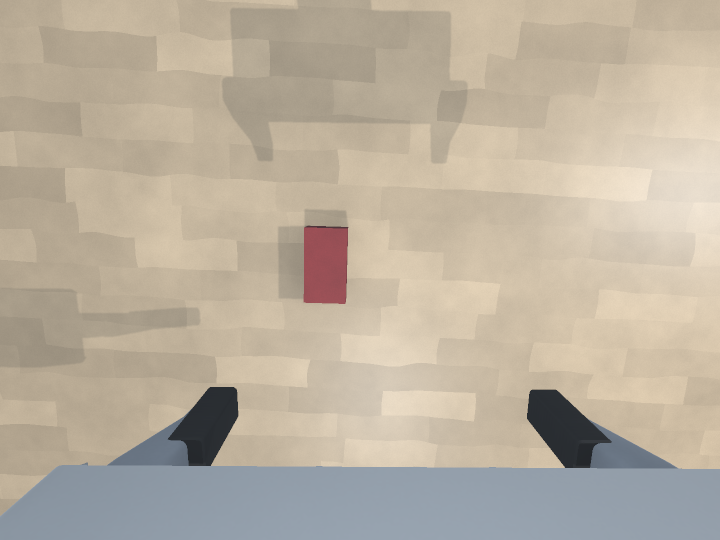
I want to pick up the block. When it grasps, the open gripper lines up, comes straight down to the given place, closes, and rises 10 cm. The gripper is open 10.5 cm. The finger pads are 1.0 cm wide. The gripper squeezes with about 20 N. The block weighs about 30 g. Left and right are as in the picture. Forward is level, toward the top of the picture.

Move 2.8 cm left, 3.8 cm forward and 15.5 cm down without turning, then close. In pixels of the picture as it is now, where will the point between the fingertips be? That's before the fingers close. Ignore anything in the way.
(333, 248)

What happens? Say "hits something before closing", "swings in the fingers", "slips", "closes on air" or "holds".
holds

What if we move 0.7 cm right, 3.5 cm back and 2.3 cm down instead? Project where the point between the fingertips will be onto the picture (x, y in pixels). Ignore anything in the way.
(395, 448)

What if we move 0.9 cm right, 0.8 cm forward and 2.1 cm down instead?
(401, 357)

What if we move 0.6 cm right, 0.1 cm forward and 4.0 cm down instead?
(390, 355)
